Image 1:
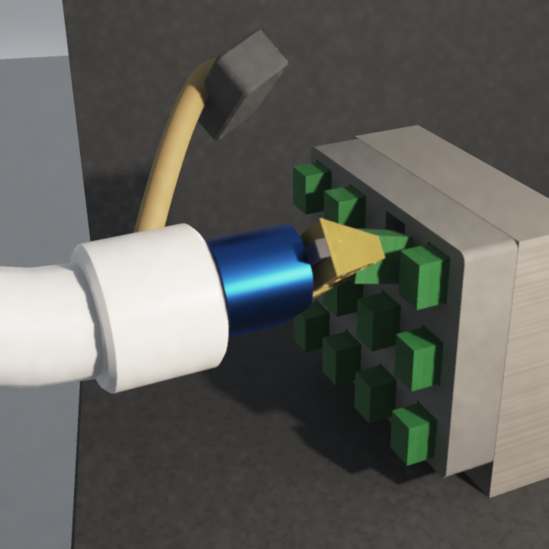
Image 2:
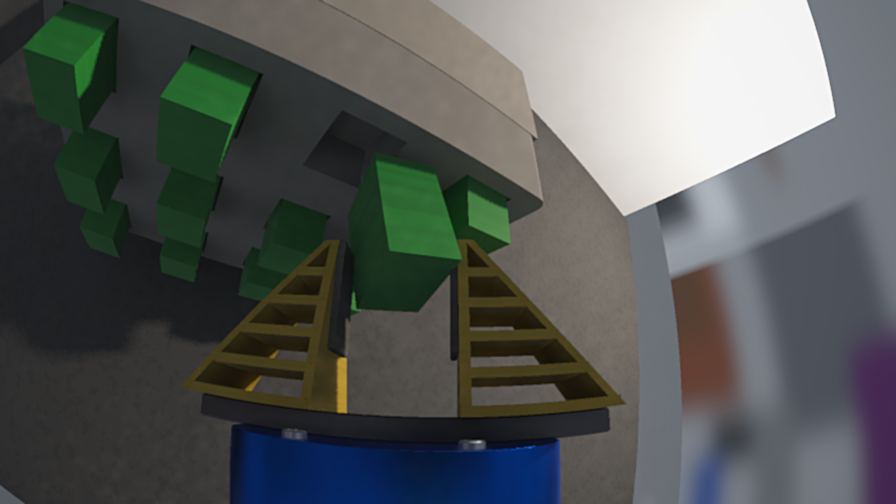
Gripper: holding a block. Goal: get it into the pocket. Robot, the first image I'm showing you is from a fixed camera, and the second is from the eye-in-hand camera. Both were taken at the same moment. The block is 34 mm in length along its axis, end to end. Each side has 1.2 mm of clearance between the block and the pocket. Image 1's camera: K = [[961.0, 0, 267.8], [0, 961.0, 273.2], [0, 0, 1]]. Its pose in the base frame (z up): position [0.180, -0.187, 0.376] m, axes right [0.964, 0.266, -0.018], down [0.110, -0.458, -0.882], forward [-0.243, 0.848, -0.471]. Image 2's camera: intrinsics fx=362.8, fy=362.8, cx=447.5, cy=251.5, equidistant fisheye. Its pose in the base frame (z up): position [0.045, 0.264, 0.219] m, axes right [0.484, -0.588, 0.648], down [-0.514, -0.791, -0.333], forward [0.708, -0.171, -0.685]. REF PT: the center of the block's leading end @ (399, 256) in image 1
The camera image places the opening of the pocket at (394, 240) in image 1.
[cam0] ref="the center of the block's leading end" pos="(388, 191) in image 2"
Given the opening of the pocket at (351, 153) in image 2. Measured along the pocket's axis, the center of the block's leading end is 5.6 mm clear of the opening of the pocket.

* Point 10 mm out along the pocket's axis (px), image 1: (378, 243)
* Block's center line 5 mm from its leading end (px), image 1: (392, 256)
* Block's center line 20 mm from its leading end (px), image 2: (397, 243)
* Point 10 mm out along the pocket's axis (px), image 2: (345, 181)
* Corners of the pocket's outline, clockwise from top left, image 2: (342, 109), (407, 142), (359, 188), (302, 165)
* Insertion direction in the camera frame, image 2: [0.00, -0.90, 0.44]
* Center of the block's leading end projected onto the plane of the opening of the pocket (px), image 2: (390, 176)
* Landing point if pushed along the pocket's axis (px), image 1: (408, 254)
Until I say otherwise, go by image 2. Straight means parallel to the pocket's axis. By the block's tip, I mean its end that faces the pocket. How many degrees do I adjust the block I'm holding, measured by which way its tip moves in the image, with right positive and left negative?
10°
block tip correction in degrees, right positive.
10
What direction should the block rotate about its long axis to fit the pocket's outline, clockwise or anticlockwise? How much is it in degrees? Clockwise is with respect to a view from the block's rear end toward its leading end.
Clockwise, 11 deg
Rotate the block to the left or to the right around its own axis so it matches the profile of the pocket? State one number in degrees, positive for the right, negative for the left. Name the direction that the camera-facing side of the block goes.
+11
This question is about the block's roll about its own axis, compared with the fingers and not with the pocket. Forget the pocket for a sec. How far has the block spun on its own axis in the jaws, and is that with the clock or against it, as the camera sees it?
28 degrees with the clock
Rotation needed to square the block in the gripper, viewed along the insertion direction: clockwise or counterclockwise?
Counterclockwise
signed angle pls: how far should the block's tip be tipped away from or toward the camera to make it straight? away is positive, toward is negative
-13°
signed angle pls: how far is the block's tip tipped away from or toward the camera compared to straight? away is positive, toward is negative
+13°
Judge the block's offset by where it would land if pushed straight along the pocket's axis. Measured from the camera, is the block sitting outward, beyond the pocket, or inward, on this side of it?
Outward
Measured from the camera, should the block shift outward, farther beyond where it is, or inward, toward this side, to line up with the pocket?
Inward
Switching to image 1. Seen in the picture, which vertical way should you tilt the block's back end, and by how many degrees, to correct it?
Down, 12°
